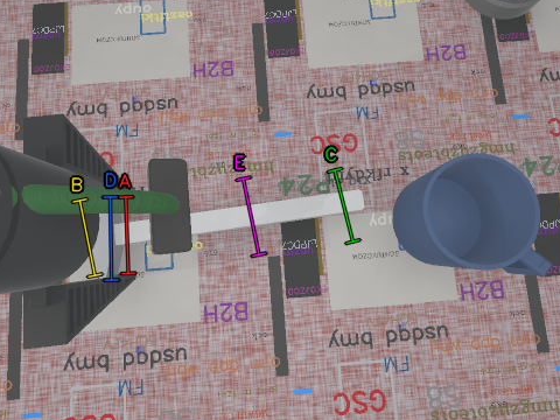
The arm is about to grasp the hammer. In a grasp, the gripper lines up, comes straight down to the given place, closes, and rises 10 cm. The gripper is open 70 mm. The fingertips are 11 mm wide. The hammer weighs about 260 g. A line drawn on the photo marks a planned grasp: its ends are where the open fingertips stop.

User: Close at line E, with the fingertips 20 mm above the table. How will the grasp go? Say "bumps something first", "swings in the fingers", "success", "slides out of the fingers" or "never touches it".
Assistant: never touches it
